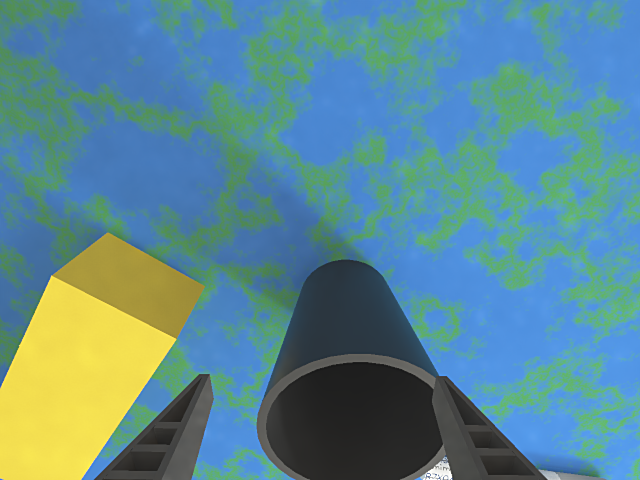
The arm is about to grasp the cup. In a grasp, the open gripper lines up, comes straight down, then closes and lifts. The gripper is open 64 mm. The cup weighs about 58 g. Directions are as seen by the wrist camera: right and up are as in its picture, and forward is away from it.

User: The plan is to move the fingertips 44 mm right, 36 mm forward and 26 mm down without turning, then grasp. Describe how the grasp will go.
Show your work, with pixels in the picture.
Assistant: Open fingertips: (352, 418) and (519, 420)
Their height above the table: 80 mm
Way in: clear.
The fingers overlap it by 6 mm from their tips.
Width at the pads: 4 mm
Once gripped, the pads press on it head-on.
Weight: about 58 g
Center of mass: (349, 347), 35 mm horizontally from the middle of where it's gripped
The pads can hold that.
Answer: It's held firmly, and lifts cleanly.
